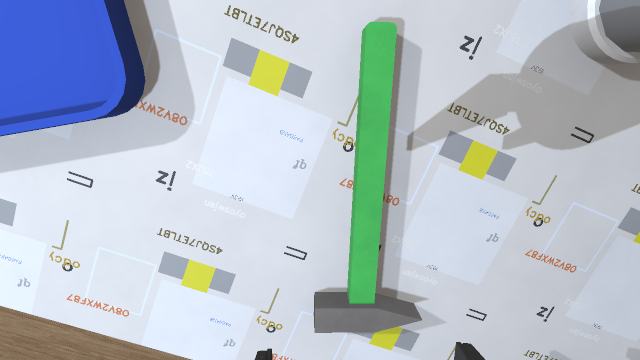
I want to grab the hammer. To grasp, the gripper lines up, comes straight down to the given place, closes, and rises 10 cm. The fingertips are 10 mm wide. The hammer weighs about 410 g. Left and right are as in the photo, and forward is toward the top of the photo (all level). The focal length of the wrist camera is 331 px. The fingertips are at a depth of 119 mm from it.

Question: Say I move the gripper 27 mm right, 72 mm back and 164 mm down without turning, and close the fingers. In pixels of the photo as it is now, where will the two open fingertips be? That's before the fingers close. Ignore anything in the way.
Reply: (322, 282) and (395, 280)

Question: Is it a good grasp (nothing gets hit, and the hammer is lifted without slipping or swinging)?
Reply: Yes.

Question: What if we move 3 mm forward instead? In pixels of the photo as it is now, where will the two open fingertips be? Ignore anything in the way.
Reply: (272, 351) and (455, 345)

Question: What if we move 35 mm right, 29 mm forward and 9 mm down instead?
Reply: (367, 271) and (541, 266)

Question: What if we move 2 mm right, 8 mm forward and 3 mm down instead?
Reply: (278, 335) and (458, 328)
